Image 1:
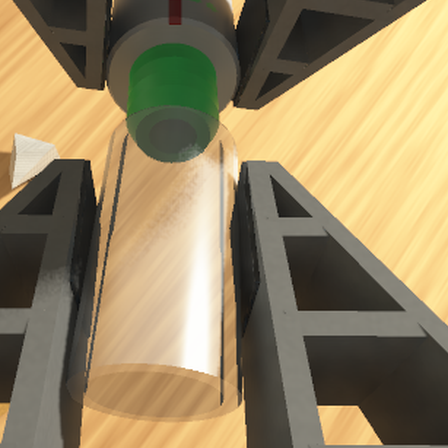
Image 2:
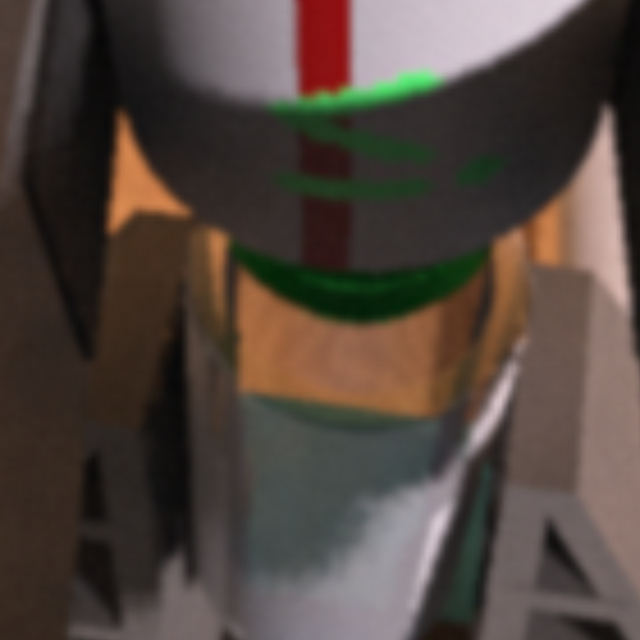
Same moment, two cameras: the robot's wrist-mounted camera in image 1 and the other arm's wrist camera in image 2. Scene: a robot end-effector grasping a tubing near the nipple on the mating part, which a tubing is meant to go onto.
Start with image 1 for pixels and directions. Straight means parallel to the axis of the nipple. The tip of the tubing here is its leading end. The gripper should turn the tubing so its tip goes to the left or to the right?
So the tip goes to the left.
